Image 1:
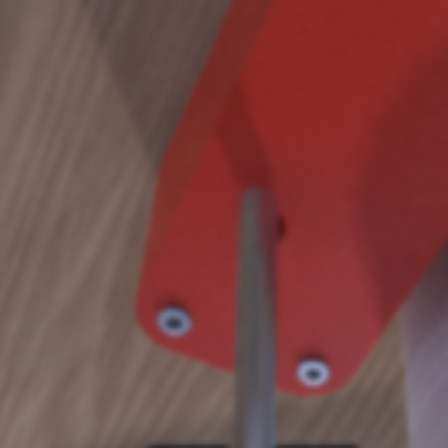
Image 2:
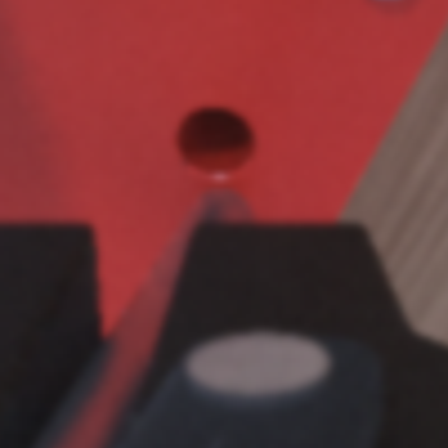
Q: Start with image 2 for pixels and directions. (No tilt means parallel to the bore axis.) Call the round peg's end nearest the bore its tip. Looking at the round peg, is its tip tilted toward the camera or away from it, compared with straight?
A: away
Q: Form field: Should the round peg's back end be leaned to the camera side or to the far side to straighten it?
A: The back end should be leaned 19° to the far side.
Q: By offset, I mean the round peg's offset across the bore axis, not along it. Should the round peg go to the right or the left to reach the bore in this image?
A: The left
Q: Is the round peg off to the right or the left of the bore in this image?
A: The right
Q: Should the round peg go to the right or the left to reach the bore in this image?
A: The left
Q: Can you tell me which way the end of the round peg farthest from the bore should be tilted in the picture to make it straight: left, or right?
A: Right
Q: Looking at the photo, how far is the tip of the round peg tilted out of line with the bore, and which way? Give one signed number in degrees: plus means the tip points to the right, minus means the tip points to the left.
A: 4°
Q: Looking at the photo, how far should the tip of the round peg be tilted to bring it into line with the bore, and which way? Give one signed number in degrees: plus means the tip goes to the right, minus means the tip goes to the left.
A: -4°
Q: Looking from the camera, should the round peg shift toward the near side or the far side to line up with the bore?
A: Near side
